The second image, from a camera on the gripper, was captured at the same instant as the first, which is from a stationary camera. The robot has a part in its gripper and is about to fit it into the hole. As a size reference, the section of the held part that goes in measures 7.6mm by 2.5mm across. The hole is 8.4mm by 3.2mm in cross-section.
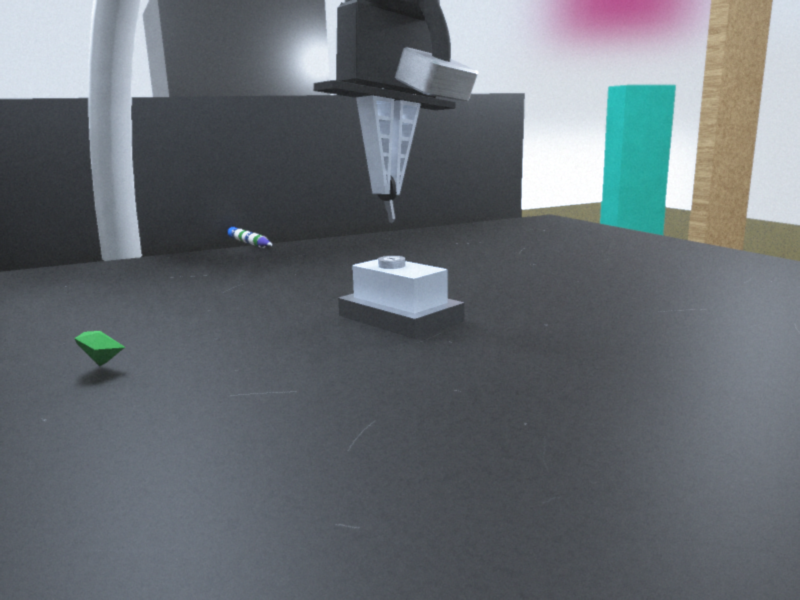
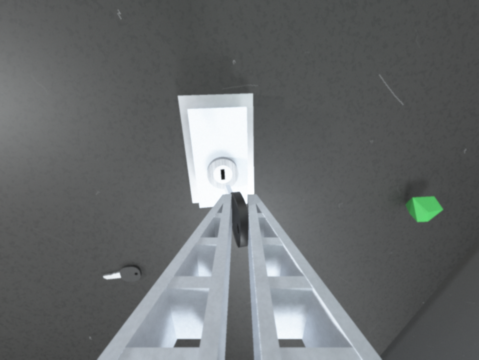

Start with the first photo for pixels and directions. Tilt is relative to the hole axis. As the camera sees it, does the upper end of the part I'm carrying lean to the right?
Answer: No

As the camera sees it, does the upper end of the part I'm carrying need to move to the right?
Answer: Yes

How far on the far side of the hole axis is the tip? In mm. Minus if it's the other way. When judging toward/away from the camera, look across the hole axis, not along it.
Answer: -2.5

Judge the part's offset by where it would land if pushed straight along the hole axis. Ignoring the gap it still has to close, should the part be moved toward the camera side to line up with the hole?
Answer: No

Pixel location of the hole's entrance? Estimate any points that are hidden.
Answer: (391, 258)

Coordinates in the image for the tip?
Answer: (391, 222)

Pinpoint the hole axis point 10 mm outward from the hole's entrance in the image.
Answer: (391, 247)

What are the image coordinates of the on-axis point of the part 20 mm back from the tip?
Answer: (387, 198)

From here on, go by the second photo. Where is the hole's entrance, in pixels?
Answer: (222, 174)

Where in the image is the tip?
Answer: (226, 188)

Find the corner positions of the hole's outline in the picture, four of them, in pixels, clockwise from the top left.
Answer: (220, 169), (224, 168), (225, 179), (221, 180)

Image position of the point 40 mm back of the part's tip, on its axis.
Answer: (244, 234)

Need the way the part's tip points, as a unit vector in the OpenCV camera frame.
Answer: [-0.23, -0.40, 0.88]

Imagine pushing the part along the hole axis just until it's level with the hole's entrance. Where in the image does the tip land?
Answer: (224, 171)

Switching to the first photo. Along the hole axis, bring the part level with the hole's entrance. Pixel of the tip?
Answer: (392, 259)

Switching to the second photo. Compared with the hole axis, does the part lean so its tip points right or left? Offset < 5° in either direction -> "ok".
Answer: left
